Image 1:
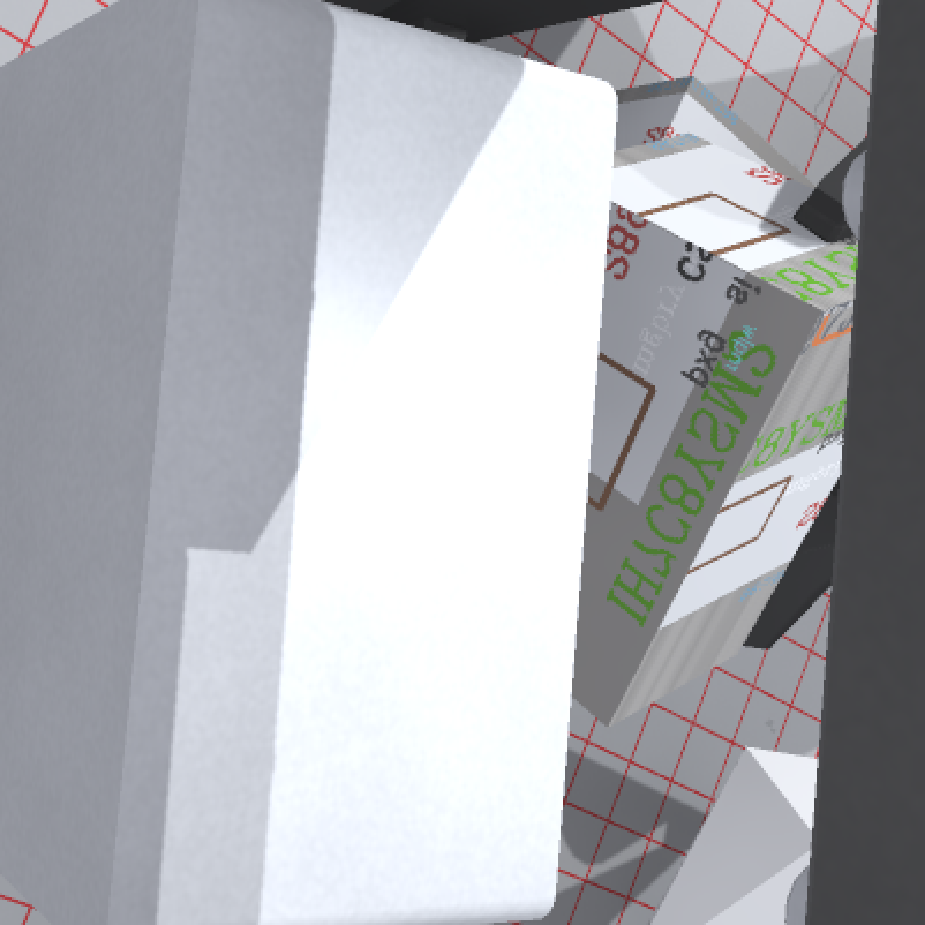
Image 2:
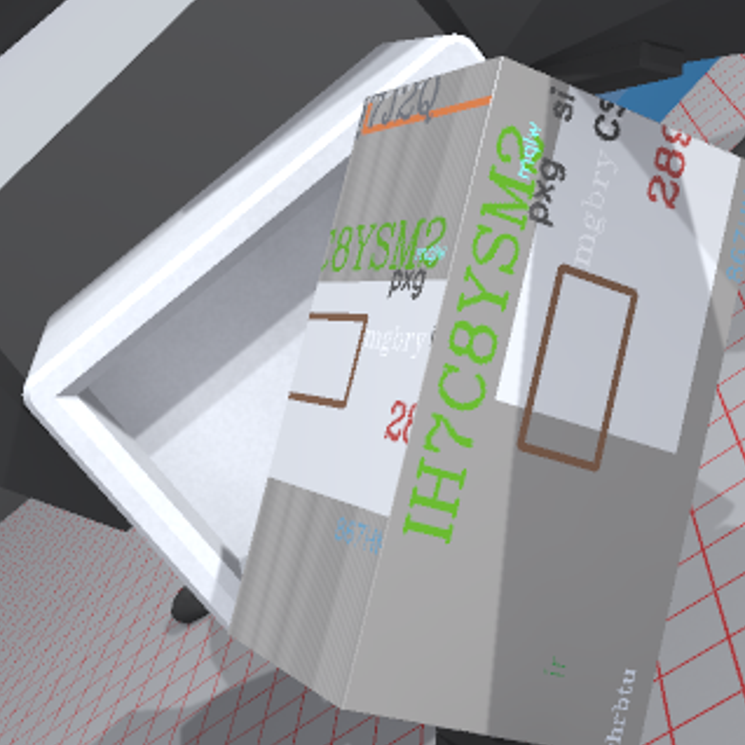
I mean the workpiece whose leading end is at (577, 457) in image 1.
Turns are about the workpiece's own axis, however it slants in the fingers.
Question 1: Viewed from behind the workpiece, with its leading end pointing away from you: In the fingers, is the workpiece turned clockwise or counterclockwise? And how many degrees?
clockwise, 9°
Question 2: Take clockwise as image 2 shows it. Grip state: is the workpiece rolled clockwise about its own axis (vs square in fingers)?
yes
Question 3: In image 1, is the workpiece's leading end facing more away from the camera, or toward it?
toward
